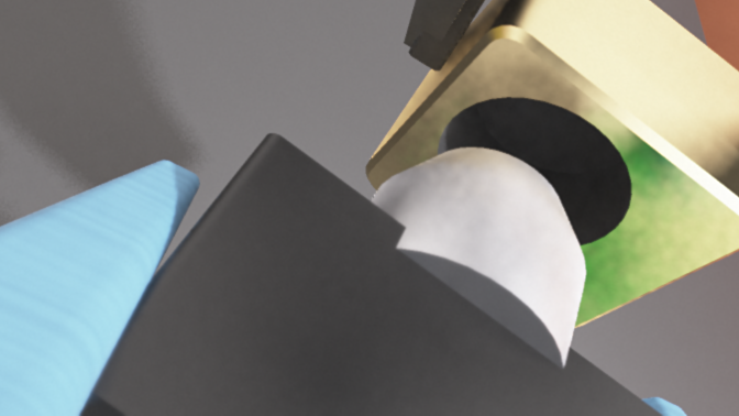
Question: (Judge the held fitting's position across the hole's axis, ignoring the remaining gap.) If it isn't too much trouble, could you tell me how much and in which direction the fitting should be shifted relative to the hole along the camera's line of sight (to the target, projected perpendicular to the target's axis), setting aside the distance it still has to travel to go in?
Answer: 3.9 mm away from the camera
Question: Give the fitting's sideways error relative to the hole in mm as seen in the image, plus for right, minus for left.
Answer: -3.7 mm
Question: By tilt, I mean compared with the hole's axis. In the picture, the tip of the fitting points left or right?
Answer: left
